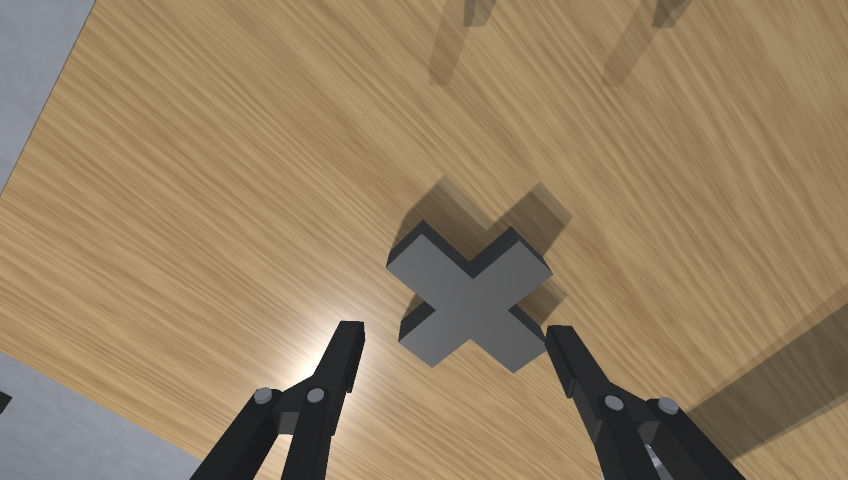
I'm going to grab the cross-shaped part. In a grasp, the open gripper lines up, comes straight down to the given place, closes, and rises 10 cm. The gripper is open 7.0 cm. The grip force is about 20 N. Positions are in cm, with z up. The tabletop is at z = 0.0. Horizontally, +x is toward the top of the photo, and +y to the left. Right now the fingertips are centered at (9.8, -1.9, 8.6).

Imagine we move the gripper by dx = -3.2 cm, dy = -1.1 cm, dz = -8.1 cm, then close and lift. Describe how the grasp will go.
It's held firmly, and lifts cleanly.

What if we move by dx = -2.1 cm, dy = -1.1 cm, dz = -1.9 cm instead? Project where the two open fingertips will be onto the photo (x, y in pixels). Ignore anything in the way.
(399, 341) and (551, 344)

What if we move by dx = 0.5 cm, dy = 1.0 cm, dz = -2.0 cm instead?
(350, 292) and (511, 295)

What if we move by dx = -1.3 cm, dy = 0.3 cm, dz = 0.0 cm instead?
(360, 356) and (534, 360)

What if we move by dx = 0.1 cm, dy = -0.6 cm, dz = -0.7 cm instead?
(383, 317) and (556, 320)

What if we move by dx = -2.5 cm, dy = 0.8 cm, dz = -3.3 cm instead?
(363, 329) and (502, 332)

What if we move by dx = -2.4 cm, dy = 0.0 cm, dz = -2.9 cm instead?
(378, 332) and (521, 335)

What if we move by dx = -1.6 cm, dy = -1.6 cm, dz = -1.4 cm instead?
(409, 341) and (568, 344)

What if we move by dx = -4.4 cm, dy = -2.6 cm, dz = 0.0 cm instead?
(431, 413) and (592, 417)
